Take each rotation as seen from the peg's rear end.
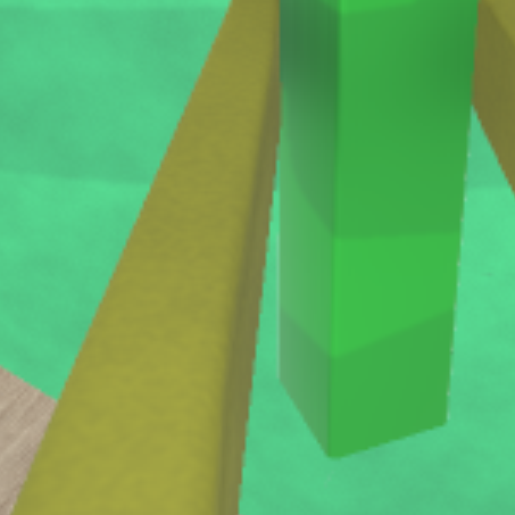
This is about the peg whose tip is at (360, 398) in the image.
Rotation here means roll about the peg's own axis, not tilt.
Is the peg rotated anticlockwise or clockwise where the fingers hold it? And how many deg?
anticlockwise, 23°
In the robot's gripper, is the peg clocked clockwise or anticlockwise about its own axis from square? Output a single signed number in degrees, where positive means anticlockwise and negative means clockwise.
23
